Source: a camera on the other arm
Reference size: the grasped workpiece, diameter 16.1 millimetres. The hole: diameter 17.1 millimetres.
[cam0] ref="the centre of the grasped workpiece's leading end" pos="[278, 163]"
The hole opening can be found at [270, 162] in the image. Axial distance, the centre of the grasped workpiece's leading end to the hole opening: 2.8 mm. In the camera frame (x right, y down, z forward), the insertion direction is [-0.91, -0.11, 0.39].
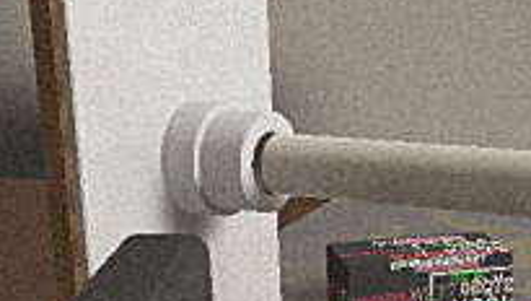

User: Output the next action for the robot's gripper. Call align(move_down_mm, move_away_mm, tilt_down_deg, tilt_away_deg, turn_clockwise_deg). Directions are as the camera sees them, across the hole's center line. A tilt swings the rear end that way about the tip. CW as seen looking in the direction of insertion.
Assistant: align(-0.1, 0.3, 0, 0, 0)
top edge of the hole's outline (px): [272, 130]
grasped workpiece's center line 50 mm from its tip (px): [447, 177]
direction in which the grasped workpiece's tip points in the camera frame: [-0.91, -0.11, 0.39]
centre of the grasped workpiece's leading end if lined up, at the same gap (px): [279, 163]
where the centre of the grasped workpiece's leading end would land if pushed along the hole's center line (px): [269, 162]
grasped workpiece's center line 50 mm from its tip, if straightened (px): [447, 177]
